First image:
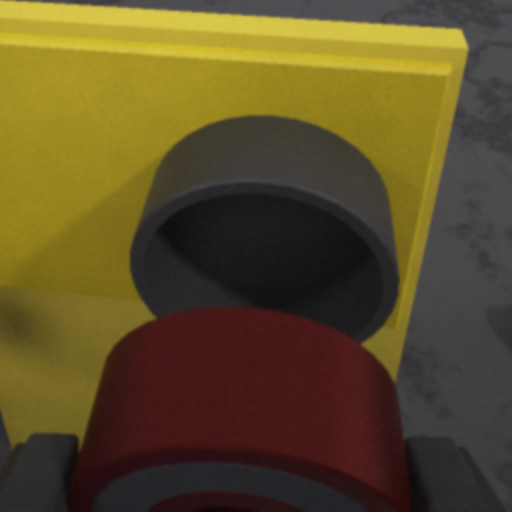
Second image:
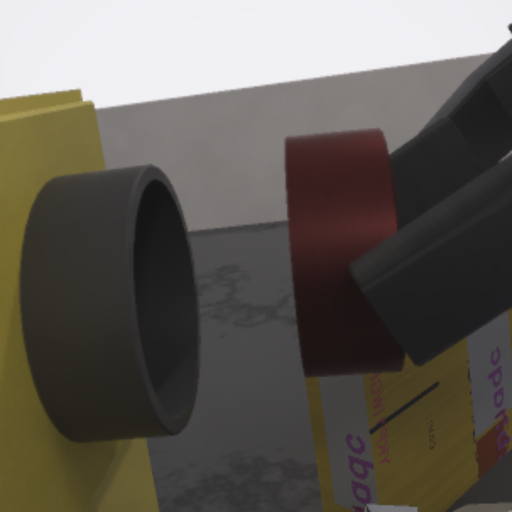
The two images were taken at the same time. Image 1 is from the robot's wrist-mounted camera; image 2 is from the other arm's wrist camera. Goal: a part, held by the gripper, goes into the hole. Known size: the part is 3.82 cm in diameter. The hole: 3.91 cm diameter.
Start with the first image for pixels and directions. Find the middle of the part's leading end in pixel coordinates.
(247, 399)

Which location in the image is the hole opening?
(261, 282)

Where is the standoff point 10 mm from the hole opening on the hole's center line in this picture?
(255, 339)

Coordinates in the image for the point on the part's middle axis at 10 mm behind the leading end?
(240, 487)

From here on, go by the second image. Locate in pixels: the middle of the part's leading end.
(296, 255)

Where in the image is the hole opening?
(170, 296)

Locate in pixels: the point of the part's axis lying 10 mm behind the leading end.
(359, 251)

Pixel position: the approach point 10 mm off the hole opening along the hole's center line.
(229, 290)

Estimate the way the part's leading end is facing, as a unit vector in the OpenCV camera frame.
[-0.99, 0.08, 0.10]

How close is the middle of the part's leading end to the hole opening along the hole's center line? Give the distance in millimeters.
22 mm

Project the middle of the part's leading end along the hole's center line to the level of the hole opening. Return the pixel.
(165, 270)

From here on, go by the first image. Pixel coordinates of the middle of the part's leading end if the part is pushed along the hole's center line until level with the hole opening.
(261, 263)

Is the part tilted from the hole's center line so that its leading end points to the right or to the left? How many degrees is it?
2° left

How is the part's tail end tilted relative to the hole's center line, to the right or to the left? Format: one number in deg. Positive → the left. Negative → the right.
-2

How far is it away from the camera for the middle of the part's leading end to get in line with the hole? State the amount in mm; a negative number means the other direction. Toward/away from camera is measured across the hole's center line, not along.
5

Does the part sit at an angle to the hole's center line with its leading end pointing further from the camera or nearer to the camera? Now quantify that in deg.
2° nearer

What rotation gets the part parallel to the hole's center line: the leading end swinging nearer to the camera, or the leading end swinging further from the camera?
further

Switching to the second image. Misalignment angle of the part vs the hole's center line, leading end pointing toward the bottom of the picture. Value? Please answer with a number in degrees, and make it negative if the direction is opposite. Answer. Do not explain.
-2
